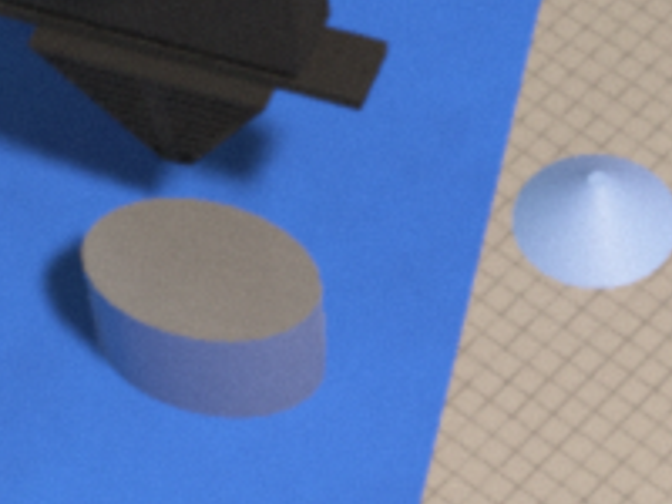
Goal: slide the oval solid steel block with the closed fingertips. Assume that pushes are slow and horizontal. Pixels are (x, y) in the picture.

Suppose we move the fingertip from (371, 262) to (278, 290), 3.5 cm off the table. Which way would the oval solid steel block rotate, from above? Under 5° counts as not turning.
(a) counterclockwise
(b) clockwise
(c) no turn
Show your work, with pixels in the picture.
In the picture, it goes mostly left.
The center of mass is at (205, 308). Projected to the push's height, it's at (202, 279).
The push's line passes below the center of mass.
Pushing left, below the center of mass, turns it clockwise.
Answer: b
